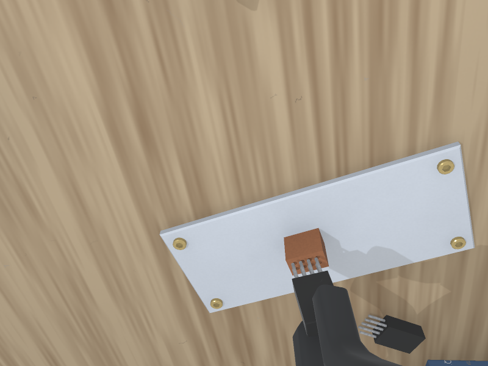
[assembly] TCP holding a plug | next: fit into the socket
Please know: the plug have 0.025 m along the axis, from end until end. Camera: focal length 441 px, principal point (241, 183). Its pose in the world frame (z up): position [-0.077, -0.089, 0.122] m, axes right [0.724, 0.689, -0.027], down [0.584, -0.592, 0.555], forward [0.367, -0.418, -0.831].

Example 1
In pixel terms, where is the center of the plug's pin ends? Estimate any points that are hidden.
(304, 264)

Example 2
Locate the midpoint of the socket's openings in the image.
(307, 263)

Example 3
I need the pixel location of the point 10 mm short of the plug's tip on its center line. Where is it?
(312, 286)

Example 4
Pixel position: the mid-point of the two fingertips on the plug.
(317, 310)

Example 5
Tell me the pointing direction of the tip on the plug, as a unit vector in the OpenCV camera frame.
[-0.12, -0.54, 0.83]

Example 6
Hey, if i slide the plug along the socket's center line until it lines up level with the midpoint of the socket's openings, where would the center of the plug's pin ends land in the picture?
(303, 257)

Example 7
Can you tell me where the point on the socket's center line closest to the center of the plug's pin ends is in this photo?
(308, 269)

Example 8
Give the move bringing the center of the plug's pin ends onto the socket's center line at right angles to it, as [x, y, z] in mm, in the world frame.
[2.6, -0.9, 0.0]

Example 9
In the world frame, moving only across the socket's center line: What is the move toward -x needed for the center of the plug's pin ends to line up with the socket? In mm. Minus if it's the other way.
-3

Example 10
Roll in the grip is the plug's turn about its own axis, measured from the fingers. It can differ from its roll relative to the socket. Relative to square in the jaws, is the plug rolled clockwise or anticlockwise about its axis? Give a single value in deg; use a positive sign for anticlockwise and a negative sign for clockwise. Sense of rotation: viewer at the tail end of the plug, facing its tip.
26

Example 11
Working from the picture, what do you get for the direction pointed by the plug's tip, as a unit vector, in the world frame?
[-0.10, -0.11, -0.99]

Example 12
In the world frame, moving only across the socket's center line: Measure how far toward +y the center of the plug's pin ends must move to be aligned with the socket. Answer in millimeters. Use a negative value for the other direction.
-1

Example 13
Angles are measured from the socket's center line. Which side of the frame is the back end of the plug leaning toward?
Right

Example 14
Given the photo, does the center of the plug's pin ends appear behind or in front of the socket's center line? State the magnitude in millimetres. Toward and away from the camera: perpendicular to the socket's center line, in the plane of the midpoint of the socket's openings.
3 mm in front

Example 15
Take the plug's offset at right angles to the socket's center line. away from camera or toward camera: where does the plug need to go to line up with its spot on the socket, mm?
away from camera, 3 mm

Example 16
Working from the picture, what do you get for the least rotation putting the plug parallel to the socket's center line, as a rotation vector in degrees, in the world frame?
[6, -6, 0]

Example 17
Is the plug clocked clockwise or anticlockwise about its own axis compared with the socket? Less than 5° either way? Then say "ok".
clockwise

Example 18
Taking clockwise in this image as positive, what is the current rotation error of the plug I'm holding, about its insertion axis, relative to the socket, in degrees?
+10°
